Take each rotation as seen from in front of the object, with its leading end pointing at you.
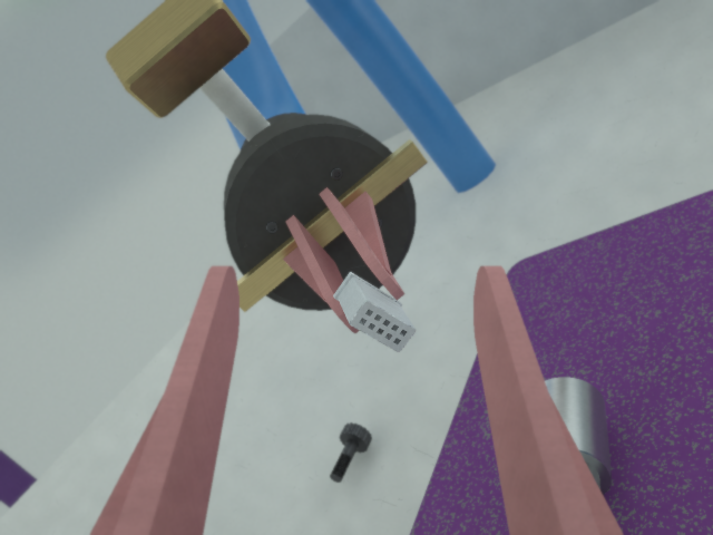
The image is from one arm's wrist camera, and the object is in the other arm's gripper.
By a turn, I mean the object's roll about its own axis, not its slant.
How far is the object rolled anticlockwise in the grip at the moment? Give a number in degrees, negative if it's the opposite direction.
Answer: 17
